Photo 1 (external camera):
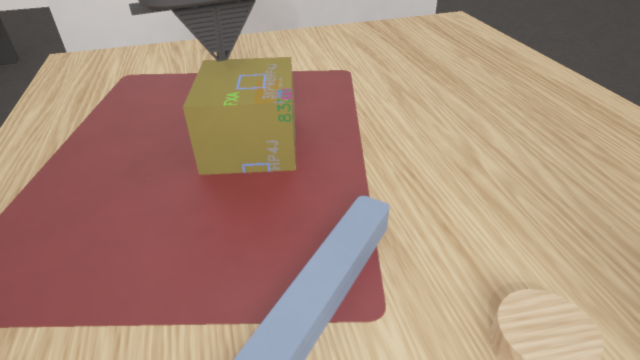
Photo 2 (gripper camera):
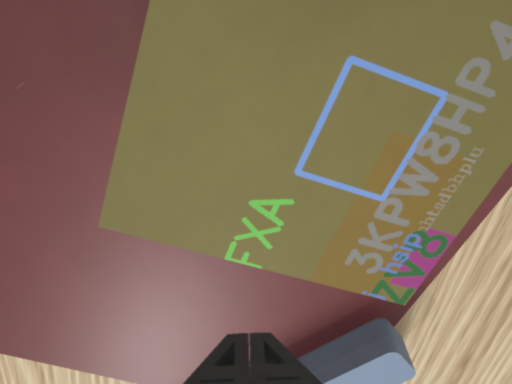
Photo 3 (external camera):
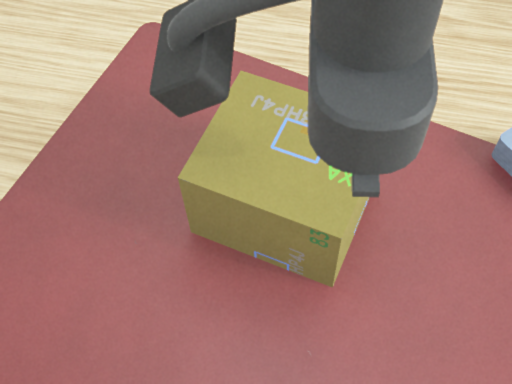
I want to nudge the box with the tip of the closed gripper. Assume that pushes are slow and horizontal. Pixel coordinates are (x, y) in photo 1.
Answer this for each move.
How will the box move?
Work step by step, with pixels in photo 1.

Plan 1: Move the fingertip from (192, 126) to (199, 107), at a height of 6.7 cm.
Center of mass: (247, 112)
Looking along the push, its line passes 3.9 cm left of the center of mass.
Pushing on the left turns it clockwise.
Answer: It slides, and turns clockwise by about 10° (seen from above).
